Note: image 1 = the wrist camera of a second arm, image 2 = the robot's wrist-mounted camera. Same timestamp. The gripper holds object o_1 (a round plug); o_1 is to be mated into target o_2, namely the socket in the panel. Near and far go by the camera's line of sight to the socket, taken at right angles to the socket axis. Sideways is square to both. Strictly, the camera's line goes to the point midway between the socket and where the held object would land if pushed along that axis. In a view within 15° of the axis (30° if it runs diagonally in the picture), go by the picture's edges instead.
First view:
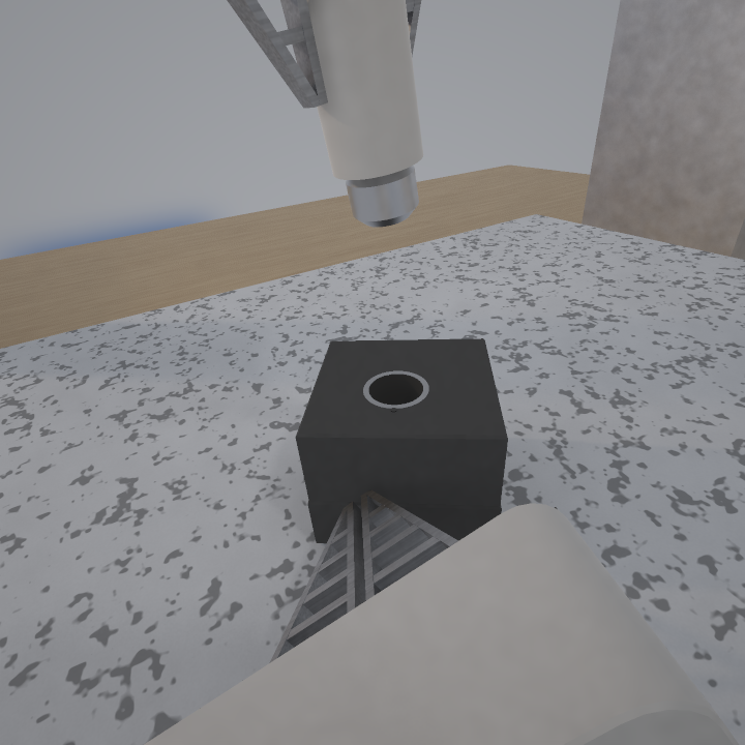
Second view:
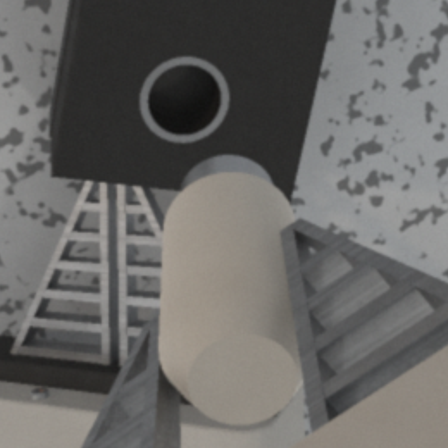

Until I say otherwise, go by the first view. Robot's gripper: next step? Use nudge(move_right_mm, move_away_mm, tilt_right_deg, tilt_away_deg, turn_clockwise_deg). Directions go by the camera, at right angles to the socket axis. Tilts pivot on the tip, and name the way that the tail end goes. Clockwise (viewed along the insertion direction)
nudge(-0.1, -0.2, 7, 7, 0)
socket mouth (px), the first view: (395, 388)
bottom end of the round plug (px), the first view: (387, 217)
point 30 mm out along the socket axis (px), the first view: (391, 307)
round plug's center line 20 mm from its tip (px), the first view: (373, 138)
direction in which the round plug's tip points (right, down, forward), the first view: [0.20, 0.76, 0.62]
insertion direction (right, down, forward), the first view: [0.07, 0.84, 0.53]
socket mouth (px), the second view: (184, 100)
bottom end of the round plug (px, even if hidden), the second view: (226, 191)
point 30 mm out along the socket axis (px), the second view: (203, 142)
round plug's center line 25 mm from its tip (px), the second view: (232, 267)
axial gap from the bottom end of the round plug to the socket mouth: 57 mm
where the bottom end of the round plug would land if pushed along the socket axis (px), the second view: (185, 99)
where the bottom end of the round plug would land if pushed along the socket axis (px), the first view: (396, 388)
